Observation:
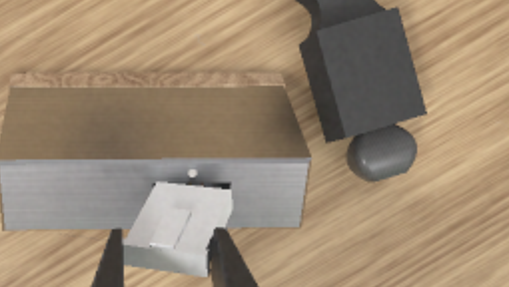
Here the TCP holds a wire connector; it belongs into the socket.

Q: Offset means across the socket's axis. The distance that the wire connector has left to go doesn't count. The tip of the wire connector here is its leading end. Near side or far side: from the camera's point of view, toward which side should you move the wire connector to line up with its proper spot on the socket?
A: Far side

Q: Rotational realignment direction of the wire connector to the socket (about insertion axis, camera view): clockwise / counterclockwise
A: clockwise

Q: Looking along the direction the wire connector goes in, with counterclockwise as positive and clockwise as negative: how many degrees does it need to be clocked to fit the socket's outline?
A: -6°

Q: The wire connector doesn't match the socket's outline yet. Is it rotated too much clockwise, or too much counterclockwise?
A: It's rotated too much counterclockwise.

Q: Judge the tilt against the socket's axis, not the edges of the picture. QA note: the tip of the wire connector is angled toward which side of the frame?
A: Right

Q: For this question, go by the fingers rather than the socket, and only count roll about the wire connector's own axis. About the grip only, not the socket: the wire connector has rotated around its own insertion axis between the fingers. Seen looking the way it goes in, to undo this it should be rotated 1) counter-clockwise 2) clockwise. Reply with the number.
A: 2

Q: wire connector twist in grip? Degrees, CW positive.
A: -7°

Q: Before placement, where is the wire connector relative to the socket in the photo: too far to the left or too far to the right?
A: It's too far to the right.

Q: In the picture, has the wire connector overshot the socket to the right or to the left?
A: It has overshot to the right.
